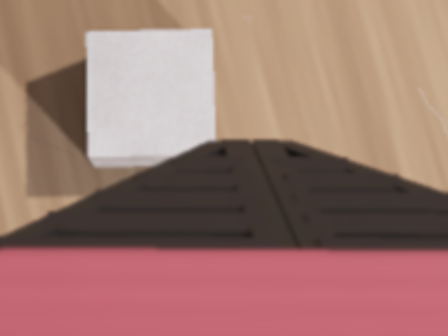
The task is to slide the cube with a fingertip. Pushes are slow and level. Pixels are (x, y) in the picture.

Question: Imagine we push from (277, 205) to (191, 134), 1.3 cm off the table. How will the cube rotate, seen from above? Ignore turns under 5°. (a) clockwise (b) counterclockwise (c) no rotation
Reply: c
